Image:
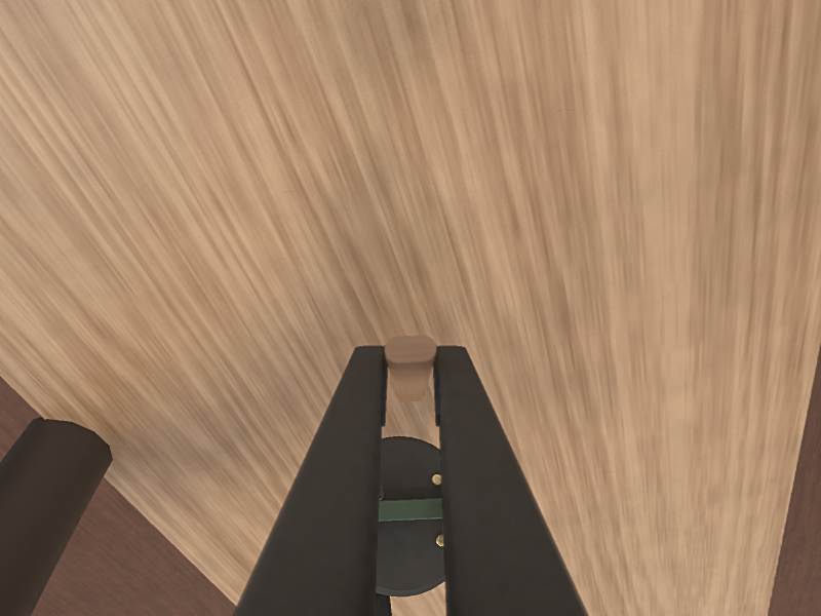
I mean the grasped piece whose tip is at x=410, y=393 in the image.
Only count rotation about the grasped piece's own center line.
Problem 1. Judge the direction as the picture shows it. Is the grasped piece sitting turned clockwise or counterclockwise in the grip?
Counterclockwise
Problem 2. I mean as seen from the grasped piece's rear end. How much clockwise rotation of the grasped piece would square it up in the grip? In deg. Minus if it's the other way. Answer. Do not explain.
3
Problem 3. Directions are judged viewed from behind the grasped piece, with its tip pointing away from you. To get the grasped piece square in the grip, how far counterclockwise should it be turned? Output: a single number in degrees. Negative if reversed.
-3
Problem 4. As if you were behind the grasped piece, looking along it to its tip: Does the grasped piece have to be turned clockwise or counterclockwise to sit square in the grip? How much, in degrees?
Clockwise, 3°
